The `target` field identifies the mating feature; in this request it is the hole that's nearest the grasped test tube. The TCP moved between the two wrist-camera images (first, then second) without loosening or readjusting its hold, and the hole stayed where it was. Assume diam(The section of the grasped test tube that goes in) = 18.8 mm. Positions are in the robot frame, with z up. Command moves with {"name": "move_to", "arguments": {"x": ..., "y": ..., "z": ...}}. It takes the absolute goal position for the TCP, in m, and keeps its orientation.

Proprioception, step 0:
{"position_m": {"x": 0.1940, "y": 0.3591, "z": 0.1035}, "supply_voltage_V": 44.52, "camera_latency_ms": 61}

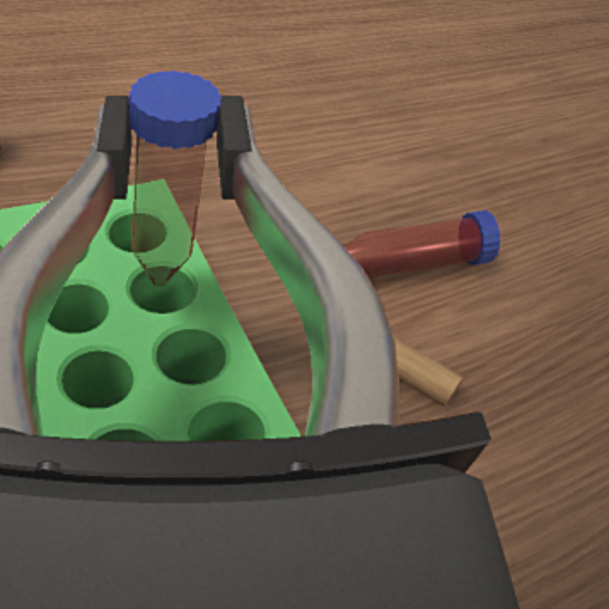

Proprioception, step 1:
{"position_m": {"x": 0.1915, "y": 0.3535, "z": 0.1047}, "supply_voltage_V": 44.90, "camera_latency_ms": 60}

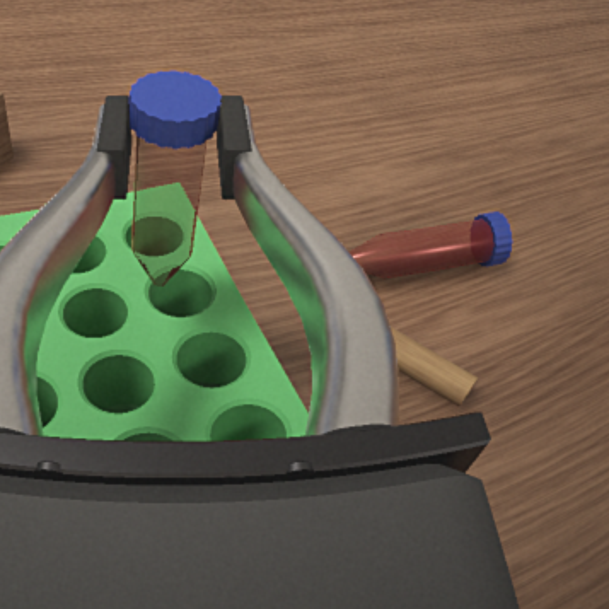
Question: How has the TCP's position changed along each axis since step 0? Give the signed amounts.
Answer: {"x": -0.0025, "y": -0.0056, "z": 0.0012}

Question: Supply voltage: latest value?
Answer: 44.90 V

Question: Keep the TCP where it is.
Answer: {"name": "move_to", "arguments": {"x": 0.1915, "y": 0.3535, "z": 0.1047}}
